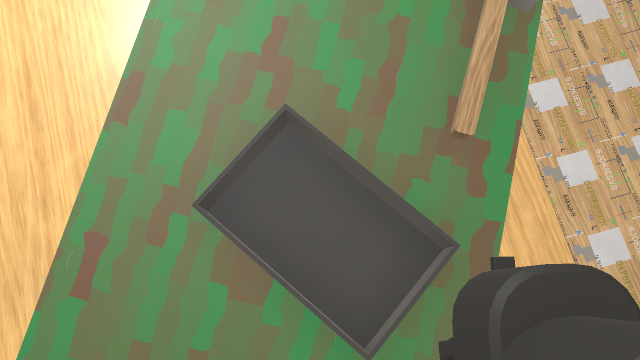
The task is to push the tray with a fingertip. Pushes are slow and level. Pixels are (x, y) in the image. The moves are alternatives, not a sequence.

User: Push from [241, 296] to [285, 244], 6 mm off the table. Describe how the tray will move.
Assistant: It slides, and turns clockwise by about 15° (seen from above).

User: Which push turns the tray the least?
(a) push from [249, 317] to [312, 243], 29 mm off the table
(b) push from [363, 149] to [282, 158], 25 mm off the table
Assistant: (a)

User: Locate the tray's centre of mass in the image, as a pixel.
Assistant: [324, 229]
